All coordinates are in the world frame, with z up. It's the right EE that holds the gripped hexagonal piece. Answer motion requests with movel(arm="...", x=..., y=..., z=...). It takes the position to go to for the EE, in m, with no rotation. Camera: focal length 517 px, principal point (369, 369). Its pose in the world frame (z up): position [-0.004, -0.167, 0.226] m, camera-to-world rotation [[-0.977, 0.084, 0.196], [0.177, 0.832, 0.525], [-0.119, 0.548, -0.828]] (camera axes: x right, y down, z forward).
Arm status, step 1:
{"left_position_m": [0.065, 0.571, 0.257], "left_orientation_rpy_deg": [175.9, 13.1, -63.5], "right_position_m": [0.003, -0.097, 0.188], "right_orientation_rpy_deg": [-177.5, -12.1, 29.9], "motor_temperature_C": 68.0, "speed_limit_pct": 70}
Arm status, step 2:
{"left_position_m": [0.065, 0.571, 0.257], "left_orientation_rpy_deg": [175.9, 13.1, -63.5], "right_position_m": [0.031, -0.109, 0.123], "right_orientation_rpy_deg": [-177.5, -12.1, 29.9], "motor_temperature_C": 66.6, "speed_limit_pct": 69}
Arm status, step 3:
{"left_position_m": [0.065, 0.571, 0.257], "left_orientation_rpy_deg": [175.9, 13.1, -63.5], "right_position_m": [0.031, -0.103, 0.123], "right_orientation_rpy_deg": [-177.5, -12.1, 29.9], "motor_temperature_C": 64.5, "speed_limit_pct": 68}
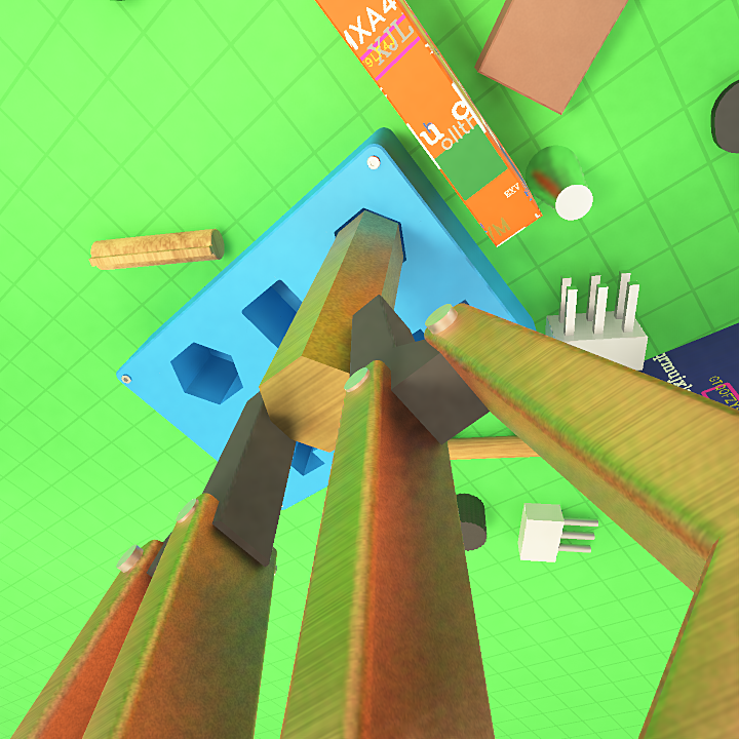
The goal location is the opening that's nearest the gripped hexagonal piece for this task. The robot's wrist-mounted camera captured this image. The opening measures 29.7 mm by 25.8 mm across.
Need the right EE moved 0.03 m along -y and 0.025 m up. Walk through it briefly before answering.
Now at [0.031, -0.103, 0.123]
Move by [0.000, -0.030, 0.025]
x: 0.031 + 0.000 = 0.031
y: -0.103 - 0.030 = -0.133
z: 0.123 + 0.025 = 0.148
Answer: movel(arm="right", x=0.031, y=-0.133, z=0.148)

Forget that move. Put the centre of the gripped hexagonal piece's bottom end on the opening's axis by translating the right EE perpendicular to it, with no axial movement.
movel(arm="right", x=0.032, y=-0.102, z=0.123)
